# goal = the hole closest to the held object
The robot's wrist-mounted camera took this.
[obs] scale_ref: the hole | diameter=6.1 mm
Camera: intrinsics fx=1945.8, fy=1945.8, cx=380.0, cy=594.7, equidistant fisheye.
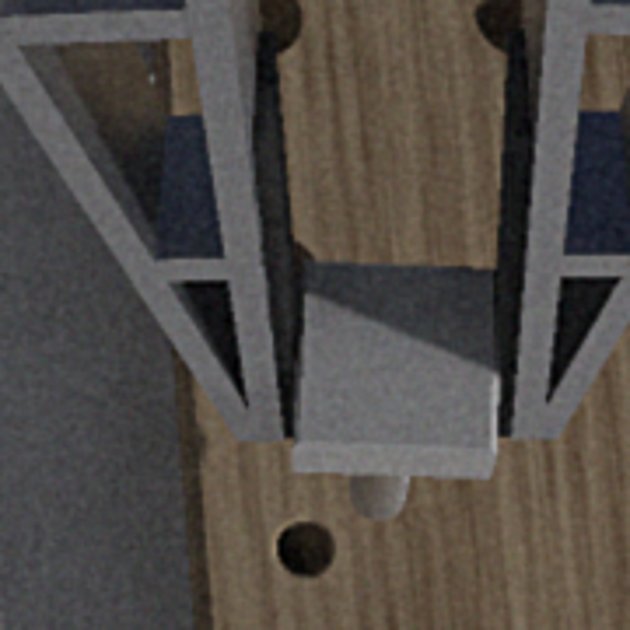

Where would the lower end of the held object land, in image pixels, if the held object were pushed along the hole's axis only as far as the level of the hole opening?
x=353, y=515

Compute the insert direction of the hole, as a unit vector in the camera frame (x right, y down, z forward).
[-0.21, 0.14, 0.97]

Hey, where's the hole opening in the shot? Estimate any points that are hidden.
x=304, y=547

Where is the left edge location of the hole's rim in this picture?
x=276, y=546

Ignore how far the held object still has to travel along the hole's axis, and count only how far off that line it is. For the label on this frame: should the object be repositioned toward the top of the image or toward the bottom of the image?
Bottom

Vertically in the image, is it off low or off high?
High

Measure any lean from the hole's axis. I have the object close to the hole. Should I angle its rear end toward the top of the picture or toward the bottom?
Bottom

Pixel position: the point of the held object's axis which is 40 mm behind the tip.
x=397, y=358

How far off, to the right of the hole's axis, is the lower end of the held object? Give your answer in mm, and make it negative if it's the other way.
5.4

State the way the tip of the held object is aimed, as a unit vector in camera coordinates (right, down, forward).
[-0.04, 0.23, 0.97]

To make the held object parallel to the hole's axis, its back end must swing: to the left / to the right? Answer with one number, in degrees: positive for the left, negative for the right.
-10

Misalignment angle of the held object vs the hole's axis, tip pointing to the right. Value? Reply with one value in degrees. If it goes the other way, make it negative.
10

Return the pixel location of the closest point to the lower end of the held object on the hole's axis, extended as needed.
x=326, y=527

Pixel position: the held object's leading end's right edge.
x=405, y=493
